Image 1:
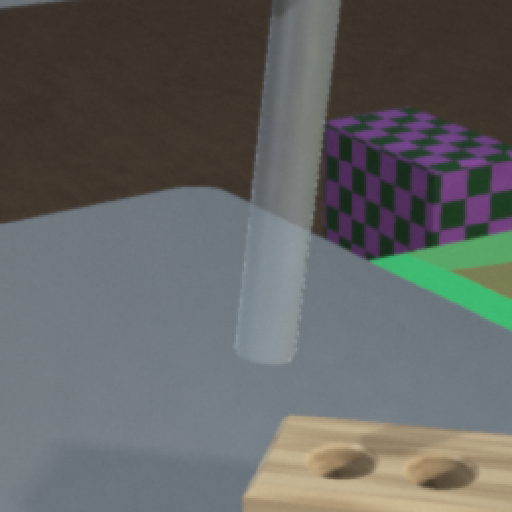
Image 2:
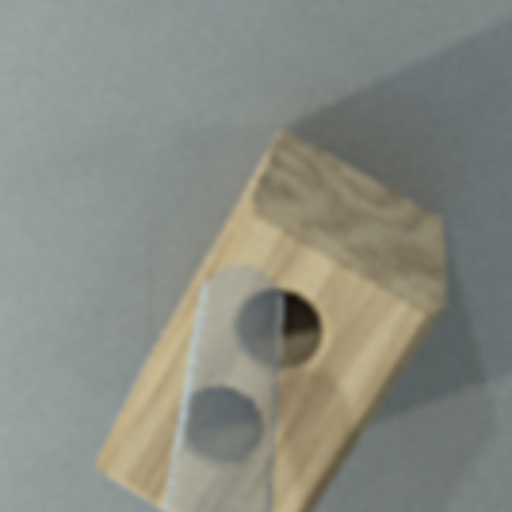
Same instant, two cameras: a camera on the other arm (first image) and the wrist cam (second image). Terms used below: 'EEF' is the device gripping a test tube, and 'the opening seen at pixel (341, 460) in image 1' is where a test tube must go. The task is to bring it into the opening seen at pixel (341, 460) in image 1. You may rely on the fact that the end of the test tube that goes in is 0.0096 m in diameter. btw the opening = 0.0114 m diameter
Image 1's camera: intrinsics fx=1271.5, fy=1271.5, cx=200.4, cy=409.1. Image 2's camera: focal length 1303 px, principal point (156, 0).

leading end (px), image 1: (264, 356)
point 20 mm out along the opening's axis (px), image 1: (342, 352)
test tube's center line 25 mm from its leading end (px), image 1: (283, 199)
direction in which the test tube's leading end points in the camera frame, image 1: [-0.09, 0.93, 0.34]
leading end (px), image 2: (241, 297)
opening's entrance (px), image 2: (280, 331)
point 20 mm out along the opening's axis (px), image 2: (261, 398)
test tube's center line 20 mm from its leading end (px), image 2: (230, 402)
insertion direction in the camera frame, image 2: [0.21, -0.16, 0.97]
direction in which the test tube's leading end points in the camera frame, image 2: [0.12, -0.32, 0.94]
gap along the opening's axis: 22.1 mm
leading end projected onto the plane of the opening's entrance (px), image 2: (265, 234)
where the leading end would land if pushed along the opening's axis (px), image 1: (267, 477)
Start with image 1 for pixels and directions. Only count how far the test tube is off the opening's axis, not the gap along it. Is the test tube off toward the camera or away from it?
toward
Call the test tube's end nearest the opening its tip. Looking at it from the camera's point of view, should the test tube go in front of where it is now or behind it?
behind
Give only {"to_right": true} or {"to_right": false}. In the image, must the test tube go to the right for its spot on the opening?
{"to_right": true}
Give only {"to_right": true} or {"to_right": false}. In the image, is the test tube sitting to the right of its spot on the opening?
{"to_right": false}
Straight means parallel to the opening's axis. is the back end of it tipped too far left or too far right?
right
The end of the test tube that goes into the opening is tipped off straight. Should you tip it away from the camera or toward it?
away
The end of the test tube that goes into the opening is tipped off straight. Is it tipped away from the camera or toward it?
toward
